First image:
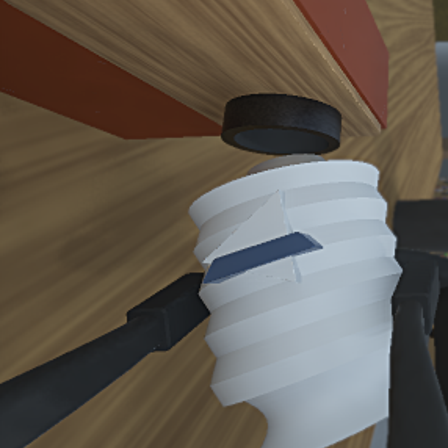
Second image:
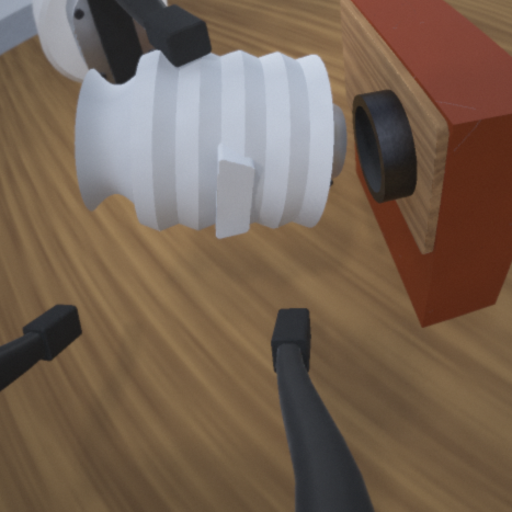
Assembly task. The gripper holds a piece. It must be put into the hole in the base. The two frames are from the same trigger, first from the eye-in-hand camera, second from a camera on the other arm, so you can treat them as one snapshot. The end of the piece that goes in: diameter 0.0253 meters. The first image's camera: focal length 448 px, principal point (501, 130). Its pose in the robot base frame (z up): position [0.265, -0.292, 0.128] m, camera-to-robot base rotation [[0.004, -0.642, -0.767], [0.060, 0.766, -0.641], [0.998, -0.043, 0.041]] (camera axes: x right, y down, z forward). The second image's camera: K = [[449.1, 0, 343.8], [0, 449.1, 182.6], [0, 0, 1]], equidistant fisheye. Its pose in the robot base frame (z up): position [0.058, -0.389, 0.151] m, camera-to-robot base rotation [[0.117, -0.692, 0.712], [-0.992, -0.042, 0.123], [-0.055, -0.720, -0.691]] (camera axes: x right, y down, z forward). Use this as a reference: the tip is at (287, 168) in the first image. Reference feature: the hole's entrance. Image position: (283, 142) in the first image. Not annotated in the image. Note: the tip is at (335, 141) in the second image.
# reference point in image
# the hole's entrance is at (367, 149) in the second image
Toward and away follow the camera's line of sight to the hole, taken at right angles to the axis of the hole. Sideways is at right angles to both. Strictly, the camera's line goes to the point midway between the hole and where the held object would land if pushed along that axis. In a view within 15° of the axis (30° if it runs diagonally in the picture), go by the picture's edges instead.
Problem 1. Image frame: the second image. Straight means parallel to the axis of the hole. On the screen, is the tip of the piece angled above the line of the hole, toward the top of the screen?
No

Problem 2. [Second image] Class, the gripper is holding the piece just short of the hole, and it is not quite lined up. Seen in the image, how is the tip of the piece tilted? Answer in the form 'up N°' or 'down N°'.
down 12°

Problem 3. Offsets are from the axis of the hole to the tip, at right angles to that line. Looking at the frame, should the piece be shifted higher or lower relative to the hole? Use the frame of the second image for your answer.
Lower

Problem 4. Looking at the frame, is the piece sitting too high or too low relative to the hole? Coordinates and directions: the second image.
Too high

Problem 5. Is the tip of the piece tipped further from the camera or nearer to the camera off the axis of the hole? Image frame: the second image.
Further

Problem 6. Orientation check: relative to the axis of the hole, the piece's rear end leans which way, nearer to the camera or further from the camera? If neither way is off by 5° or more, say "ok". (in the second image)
Nearer
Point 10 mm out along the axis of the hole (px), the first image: (280, 175)
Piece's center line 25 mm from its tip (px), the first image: (304, 253)
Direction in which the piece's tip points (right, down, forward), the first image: [-0.32, -0.90, 0.30]
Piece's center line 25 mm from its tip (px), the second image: (248, 140)
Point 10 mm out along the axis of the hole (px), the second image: (333, 156)
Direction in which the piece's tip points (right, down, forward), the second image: [0.95, -0.01, 0.33]
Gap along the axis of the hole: 8.8 mm
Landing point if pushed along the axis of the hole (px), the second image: (364, 135)
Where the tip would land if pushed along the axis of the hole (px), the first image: (290, 139)
